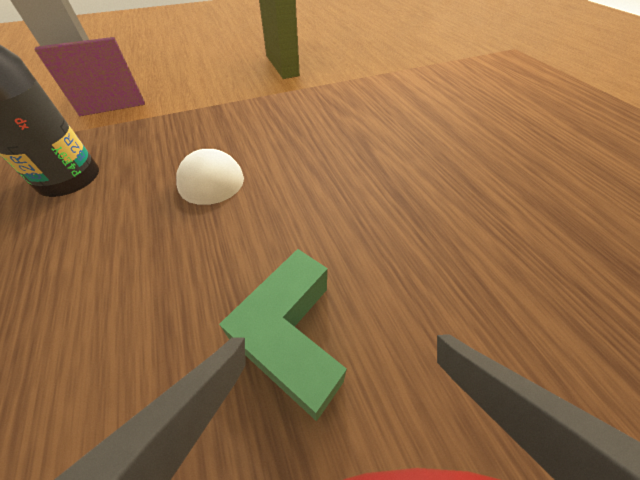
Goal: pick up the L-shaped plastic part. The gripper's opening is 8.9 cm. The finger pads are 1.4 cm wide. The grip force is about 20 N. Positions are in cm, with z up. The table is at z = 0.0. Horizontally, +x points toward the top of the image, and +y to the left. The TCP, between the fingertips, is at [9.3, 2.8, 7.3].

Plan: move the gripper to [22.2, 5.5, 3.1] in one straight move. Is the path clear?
Yes.

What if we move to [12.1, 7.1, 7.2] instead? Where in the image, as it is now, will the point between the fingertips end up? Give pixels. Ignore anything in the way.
[256, 296]

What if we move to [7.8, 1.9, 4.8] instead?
[358, 397]

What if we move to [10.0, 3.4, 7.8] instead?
[327, 331]

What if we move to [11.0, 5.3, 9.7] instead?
[285, 292]

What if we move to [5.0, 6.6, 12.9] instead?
[192, 462]

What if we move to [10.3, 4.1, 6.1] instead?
[313, 338]

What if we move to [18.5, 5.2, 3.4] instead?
[300, 244]
